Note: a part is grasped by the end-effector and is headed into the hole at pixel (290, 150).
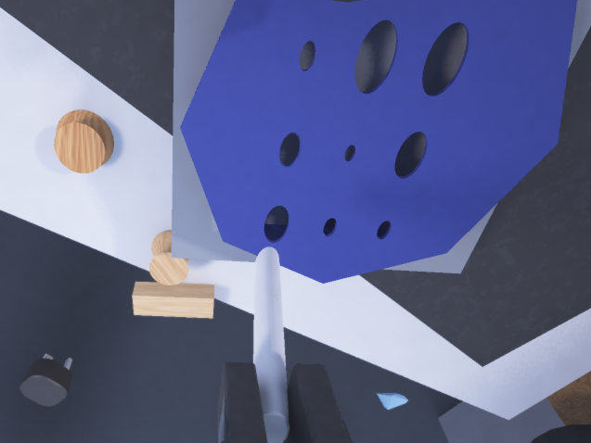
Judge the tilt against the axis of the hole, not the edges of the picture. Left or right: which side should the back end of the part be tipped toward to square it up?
Right

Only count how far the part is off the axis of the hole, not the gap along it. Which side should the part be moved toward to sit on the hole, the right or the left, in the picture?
right

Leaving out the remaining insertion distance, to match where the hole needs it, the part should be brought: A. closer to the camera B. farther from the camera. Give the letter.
A

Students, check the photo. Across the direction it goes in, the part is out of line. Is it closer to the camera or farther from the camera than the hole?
Farther

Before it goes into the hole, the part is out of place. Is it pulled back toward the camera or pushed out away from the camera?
Pushed out
